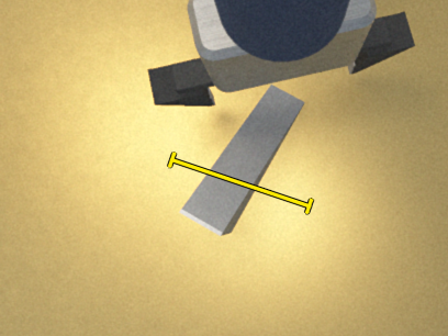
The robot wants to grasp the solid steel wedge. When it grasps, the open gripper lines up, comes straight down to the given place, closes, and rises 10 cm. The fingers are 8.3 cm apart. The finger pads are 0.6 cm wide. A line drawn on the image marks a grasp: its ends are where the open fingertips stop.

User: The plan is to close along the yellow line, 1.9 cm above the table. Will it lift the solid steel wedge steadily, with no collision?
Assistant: Yes
